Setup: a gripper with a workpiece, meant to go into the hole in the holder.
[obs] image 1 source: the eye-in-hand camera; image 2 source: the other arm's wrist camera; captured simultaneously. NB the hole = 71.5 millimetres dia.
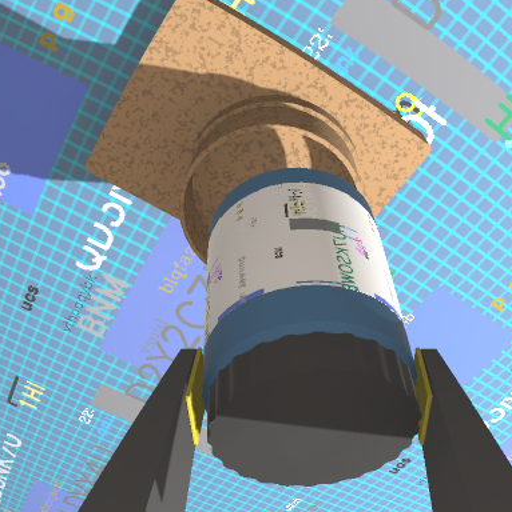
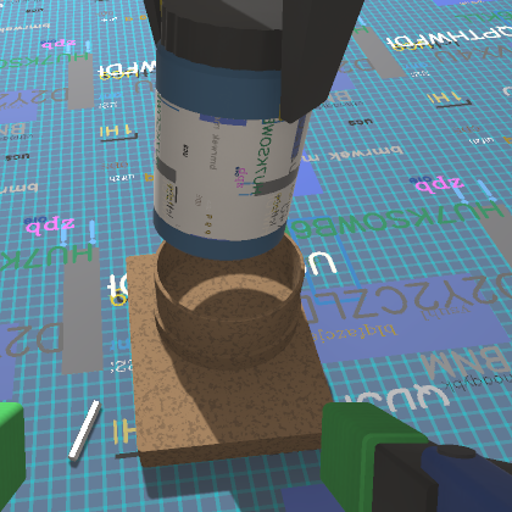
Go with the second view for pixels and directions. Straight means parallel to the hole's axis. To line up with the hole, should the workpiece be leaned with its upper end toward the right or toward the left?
Its upper end should be leaned toward the left.

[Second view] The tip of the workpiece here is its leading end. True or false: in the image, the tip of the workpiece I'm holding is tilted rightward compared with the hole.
False

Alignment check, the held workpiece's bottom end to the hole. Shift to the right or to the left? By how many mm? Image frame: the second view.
right, 5.8 mm

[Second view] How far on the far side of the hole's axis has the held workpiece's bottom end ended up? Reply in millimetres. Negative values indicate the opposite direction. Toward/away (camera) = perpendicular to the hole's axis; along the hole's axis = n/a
6.1

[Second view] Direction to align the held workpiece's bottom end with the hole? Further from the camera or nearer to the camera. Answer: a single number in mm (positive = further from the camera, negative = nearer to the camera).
-6.1

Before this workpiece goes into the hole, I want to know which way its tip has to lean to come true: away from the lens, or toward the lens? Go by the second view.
Away from the lens

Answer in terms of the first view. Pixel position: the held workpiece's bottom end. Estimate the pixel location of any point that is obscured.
(292, 235)

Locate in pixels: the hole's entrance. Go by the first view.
(271, 213)

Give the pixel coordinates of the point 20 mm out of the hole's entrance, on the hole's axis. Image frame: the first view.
(269, 236)

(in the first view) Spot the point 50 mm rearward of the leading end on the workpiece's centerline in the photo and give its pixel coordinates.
(303, 332)

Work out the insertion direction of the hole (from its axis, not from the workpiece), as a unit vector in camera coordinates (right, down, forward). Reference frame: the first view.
[-0.03, -0.64, 0.77]

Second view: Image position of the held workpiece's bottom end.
(218, 224)

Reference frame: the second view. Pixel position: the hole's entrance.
(228, 262)

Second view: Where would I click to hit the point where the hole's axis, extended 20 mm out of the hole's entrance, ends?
(230, 232)

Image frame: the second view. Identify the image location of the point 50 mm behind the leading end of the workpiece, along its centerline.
(231, 118)

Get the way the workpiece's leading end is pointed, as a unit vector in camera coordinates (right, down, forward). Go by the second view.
[-0.04, 0.71, 0.71]

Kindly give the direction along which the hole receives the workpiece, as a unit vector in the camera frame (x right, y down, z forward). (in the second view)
[0.04, 0.59, 0.81]

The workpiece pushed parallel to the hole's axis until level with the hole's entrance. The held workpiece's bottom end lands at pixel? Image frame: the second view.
(217, 253)

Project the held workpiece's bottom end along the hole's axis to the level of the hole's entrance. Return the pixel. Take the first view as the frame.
(292, 213)

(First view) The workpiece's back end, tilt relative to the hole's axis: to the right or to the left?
right
